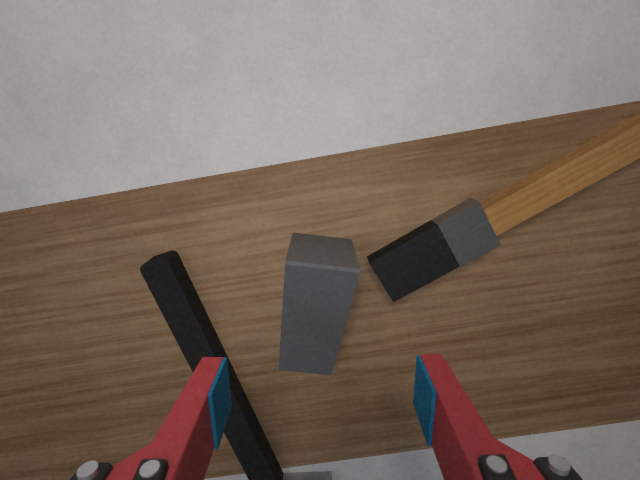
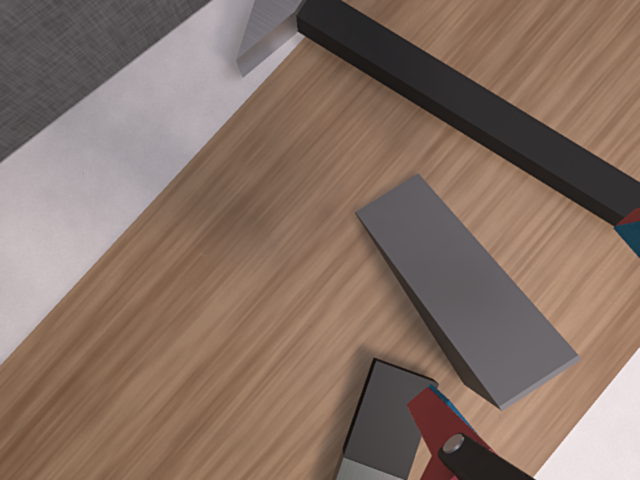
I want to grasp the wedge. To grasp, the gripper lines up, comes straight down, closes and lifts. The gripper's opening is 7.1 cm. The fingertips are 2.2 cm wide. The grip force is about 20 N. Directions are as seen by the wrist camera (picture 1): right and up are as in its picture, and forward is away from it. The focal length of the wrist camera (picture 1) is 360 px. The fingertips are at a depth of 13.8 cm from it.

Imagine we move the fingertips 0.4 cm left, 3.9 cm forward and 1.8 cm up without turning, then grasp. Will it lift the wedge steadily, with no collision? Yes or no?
No

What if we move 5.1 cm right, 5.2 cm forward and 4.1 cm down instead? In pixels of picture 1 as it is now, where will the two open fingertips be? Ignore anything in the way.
(350, 419) and (485, 417)

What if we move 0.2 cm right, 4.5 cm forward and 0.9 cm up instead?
(256, 328) and (396, 326)

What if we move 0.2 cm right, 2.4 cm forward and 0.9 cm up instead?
(247, 341) and (405, 338)

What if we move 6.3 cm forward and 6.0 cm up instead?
(257, 230) and (384, 228)
